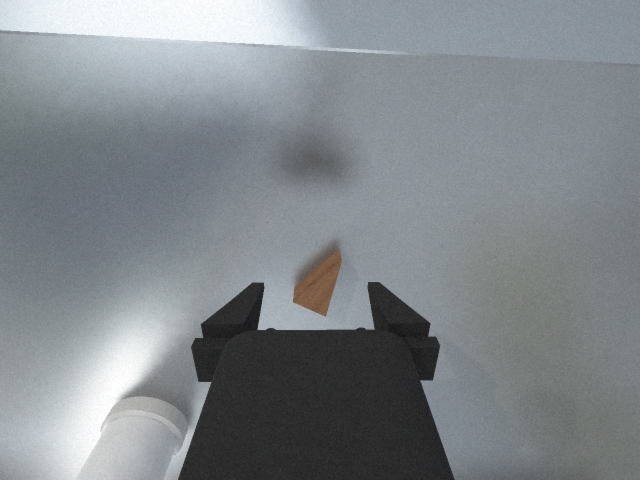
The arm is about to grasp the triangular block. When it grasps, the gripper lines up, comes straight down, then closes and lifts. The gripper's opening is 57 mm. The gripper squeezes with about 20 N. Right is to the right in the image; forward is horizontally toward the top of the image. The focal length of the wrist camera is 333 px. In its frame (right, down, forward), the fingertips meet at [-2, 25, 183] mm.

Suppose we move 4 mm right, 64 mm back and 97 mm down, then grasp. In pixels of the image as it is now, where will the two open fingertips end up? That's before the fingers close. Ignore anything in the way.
[288, 284] and [352, 284]

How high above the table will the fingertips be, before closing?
8 mm

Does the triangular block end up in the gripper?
Yes.

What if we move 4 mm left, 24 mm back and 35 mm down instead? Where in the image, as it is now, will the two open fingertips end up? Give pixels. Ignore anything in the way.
[268, 285] and [352, 285]

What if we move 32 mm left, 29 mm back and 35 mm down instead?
[227, 293] and [311, 292]
